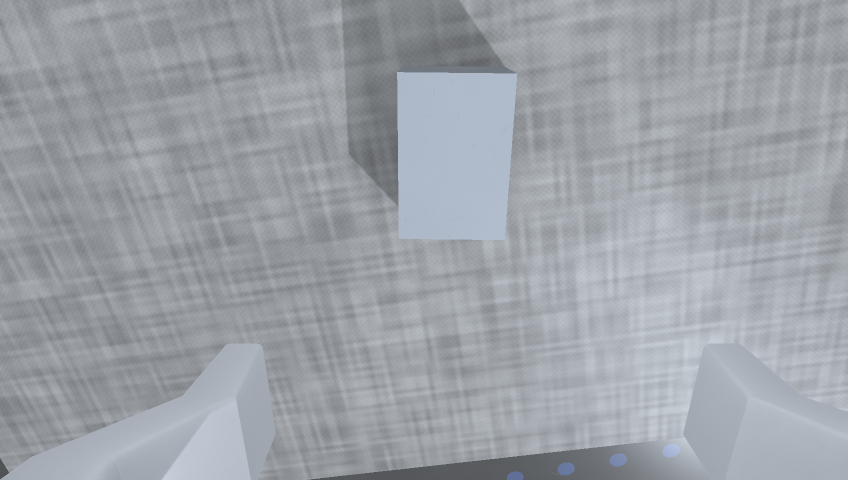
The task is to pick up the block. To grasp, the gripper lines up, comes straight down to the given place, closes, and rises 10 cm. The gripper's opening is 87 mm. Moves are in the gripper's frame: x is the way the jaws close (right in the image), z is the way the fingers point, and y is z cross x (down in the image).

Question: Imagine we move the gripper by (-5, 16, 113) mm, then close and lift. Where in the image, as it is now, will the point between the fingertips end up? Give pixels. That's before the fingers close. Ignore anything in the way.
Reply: (443, 246)

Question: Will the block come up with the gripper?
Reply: No

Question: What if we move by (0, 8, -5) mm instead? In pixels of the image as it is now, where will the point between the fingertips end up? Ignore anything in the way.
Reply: (480, 437)

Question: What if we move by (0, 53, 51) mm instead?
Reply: (461, 419)

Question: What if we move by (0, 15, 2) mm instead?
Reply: (477, 443)

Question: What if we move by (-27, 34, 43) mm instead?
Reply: (375, 391)
